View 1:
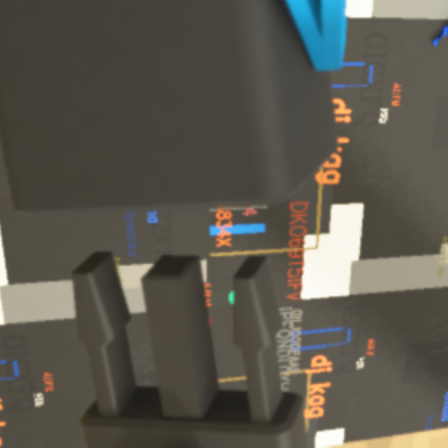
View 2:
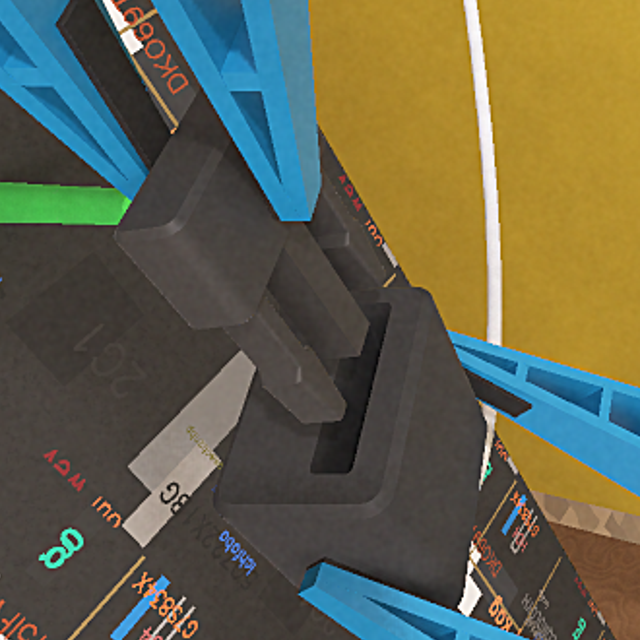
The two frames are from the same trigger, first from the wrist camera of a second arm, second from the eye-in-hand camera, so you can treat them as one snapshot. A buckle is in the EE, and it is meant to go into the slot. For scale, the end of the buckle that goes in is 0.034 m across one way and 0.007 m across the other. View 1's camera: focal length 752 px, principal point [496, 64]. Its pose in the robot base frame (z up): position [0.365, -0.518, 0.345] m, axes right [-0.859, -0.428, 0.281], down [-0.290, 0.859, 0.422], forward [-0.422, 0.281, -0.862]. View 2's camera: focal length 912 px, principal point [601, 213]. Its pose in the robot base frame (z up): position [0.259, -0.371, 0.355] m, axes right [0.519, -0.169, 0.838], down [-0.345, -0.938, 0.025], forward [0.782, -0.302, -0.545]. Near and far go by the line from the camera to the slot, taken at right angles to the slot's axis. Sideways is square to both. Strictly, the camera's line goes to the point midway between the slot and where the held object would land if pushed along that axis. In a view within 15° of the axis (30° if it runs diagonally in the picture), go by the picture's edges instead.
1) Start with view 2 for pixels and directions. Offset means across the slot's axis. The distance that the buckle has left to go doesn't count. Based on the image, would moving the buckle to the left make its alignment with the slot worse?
No
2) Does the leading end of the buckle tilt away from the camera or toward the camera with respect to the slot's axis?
Toward
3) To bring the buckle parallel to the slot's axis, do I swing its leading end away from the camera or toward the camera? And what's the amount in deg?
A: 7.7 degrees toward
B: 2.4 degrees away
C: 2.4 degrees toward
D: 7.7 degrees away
D
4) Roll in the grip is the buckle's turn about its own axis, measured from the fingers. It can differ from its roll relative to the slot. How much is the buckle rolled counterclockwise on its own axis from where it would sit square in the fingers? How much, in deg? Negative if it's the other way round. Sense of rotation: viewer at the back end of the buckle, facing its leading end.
-0.9
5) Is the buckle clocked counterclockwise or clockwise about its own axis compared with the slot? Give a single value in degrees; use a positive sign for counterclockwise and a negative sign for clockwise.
0.0
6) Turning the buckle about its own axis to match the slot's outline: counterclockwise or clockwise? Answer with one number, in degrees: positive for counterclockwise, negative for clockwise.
0.0
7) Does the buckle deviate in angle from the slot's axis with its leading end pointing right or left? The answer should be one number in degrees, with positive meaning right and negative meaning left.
3.0
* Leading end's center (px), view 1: [170, 264]
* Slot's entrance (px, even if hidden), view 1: [172, 192]
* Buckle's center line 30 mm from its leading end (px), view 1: [194, 413]
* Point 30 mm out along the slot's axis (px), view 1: [197, 357]
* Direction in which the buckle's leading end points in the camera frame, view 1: [-0.01, -0.96, -0.29]
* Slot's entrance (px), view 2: [353, 382]
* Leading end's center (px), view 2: [346, 343]
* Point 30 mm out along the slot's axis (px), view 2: [290, 282]
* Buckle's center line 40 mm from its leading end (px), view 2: [225, 169]
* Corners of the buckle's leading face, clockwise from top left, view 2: [350, 276], [386, 272], [341, 420], [301, 423]
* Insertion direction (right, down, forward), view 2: [0.11, 0.65, 0.75]
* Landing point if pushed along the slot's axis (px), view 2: [367, 378]
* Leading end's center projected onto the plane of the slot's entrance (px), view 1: [160, 197]
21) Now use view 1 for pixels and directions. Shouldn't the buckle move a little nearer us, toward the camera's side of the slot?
No
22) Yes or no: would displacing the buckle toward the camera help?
No
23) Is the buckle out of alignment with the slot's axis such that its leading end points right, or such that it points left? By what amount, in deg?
Right, 0.1 degrees
